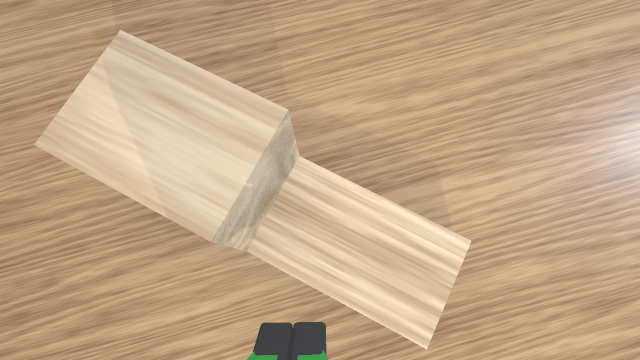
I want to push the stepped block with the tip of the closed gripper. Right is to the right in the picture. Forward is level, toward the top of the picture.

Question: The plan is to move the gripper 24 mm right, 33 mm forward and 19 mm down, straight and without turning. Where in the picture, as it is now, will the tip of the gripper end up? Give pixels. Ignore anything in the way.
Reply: [367, 227]

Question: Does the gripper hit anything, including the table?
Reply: No
